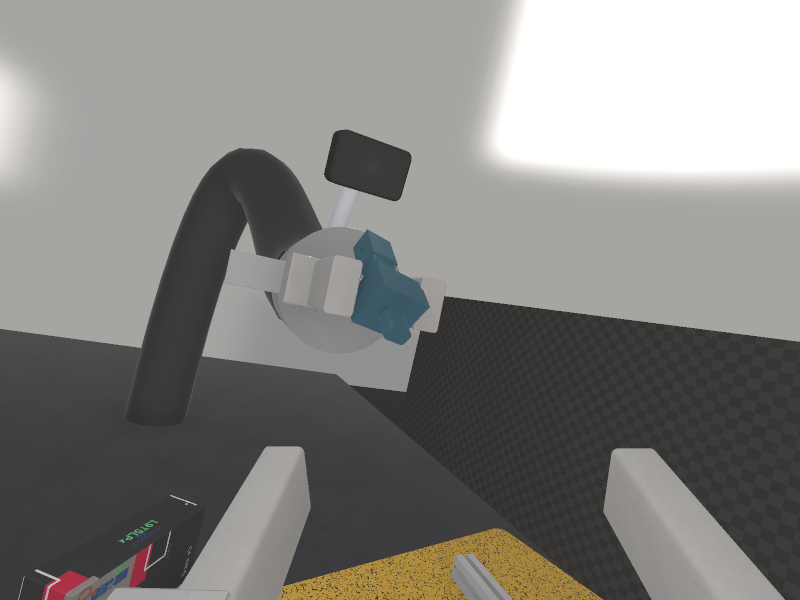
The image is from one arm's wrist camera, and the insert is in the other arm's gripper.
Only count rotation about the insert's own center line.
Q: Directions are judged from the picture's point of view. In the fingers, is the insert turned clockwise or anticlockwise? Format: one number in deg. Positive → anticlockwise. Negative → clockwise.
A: -16

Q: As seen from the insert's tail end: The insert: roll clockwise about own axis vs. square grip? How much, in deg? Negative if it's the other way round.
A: -16

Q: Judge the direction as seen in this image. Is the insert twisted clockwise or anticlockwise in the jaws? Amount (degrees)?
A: 16° clockwise

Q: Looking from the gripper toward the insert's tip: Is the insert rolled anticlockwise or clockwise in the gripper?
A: Anticlockwise

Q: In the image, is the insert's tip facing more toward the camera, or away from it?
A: Toward
